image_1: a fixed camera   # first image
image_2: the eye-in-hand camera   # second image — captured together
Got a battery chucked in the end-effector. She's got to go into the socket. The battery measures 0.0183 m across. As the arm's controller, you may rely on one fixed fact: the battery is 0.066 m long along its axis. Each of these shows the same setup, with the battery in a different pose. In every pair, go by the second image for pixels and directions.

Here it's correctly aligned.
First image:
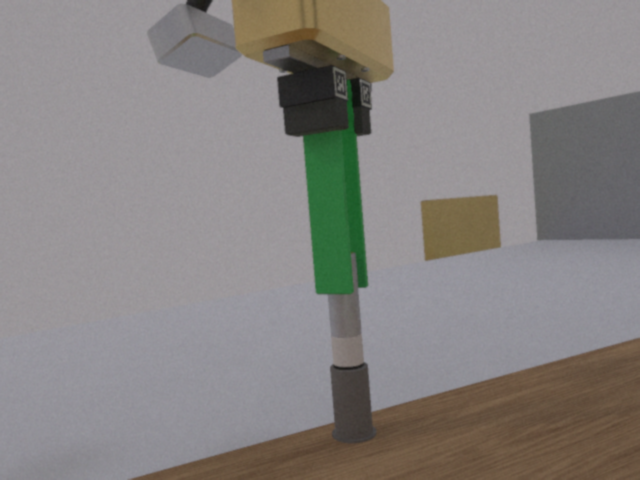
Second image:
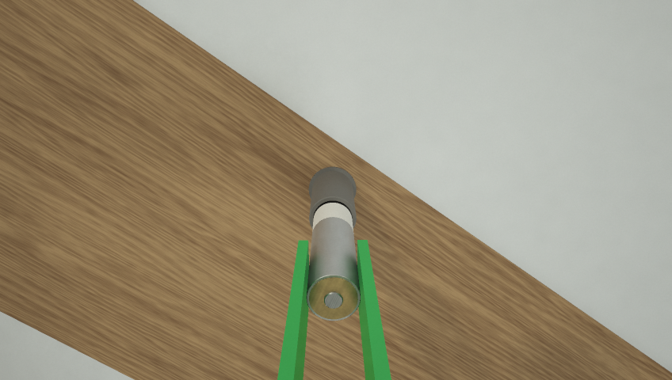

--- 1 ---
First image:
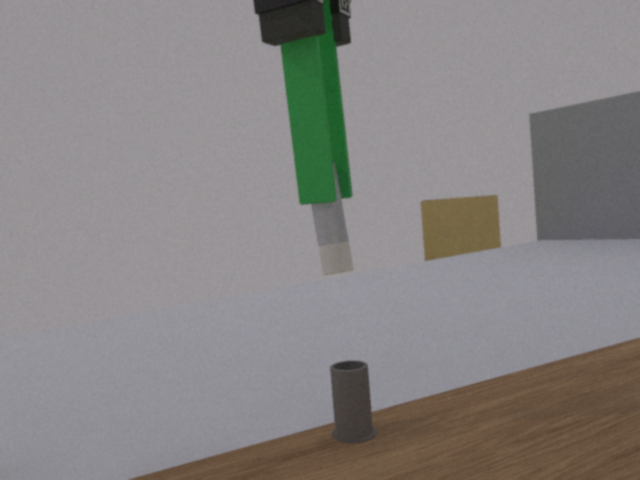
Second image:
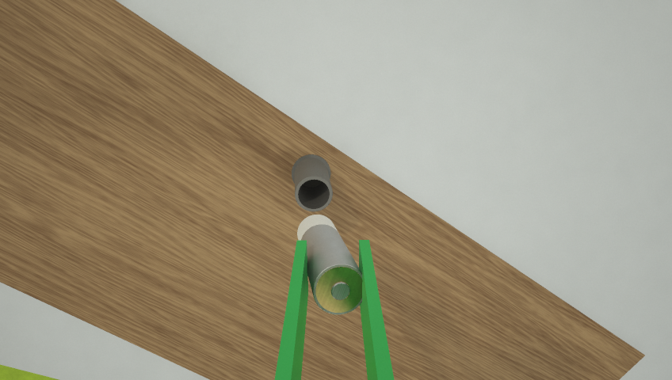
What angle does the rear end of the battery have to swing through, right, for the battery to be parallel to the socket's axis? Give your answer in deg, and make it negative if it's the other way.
-5.0
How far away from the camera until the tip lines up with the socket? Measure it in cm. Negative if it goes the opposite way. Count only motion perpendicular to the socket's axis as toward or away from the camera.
0.13
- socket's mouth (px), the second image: (313,194)
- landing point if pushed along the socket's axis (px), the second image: (311,192)
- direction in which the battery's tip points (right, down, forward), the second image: [-0.15, -0.20, 0.97]

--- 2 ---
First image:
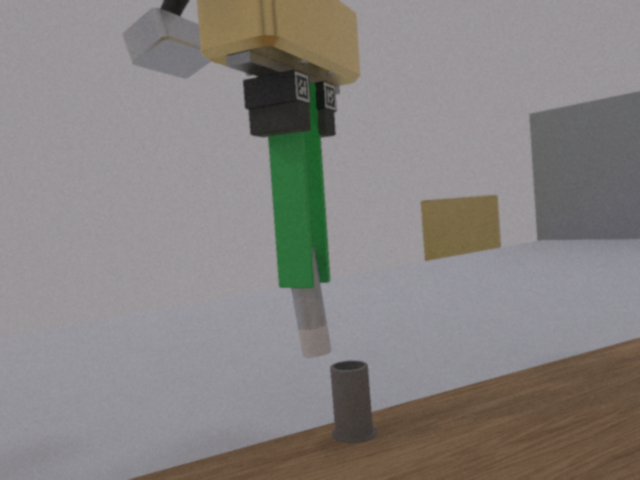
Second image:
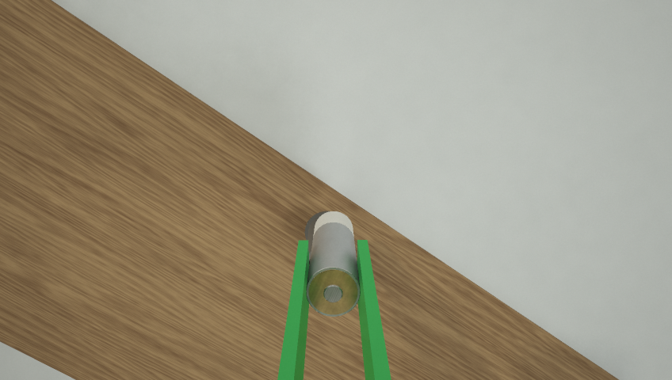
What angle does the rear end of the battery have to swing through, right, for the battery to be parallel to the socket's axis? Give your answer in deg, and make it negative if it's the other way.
0.5
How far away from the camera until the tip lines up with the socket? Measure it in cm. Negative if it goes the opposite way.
2.26
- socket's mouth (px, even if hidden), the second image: (326,266)
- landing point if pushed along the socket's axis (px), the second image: (333,225)
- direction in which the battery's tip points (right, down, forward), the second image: [0.02, -0.24, 0.97]

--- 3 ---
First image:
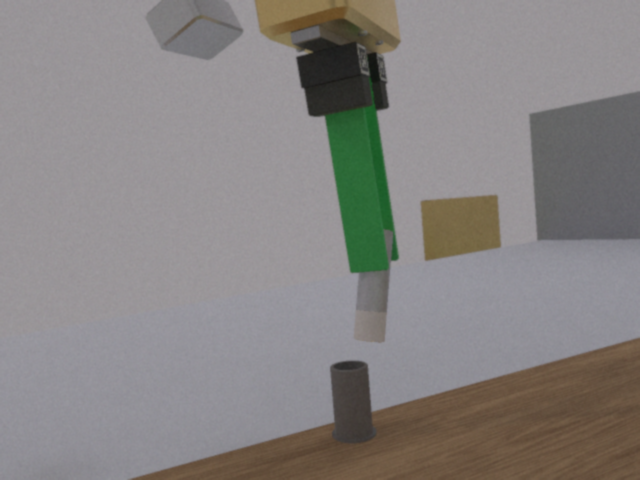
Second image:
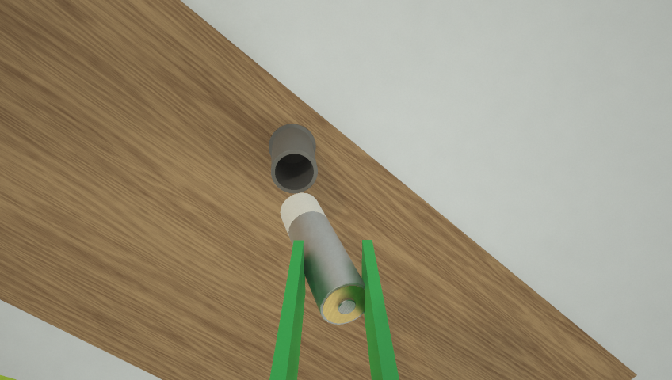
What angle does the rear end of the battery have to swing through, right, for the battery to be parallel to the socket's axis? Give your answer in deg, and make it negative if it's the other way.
-11.5
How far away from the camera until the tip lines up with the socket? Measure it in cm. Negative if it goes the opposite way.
-1.32
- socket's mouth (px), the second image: (294,172)
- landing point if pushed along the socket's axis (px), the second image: (298,197)
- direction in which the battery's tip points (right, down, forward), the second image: [-0.30, -0.46, 0.83]

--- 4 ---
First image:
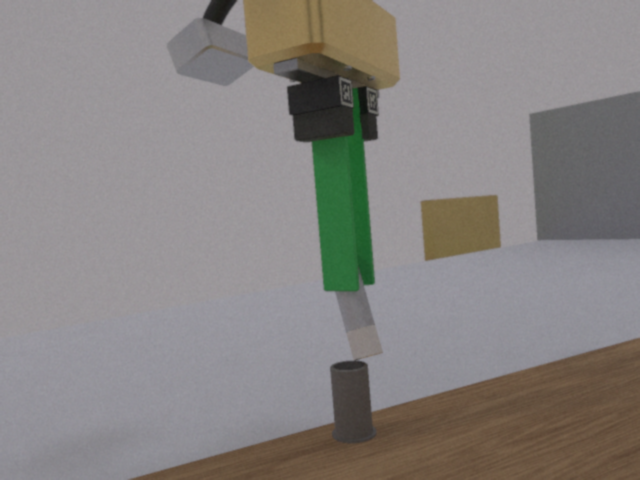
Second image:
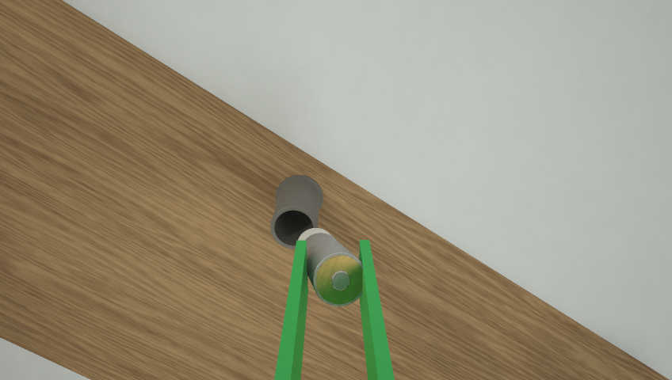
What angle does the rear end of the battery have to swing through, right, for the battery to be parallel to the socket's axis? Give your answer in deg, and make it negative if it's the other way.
-7.0
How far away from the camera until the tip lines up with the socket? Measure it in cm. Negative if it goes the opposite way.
-0.69
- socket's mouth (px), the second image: (293,228)
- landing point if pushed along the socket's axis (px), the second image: (315,243)
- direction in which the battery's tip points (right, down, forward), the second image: [-0.15, -0.05, 0.99]

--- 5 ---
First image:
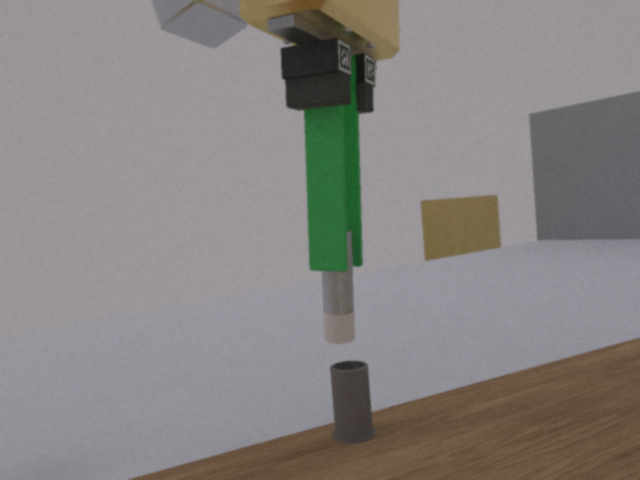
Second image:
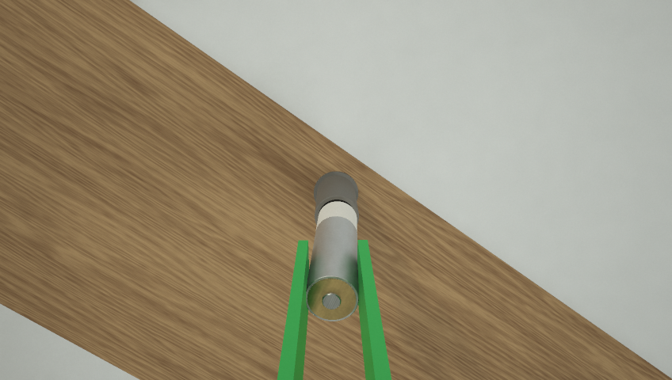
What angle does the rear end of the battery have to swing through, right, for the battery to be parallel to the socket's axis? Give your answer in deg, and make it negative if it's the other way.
2.7
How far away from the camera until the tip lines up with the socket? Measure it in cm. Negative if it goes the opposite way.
0.47
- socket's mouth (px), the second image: (336,216)
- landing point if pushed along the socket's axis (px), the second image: (337,208)
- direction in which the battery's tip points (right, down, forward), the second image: [0.05, -0.36, 0.93]
